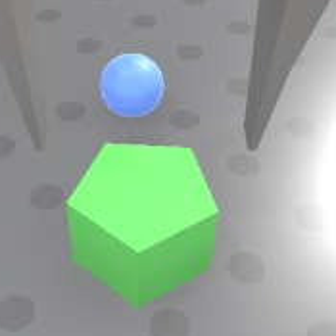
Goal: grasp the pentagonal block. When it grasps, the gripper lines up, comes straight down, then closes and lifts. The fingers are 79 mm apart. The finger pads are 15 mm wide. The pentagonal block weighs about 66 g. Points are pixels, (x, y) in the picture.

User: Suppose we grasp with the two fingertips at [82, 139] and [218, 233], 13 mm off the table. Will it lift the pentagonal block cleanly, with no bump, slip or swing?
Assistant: No.
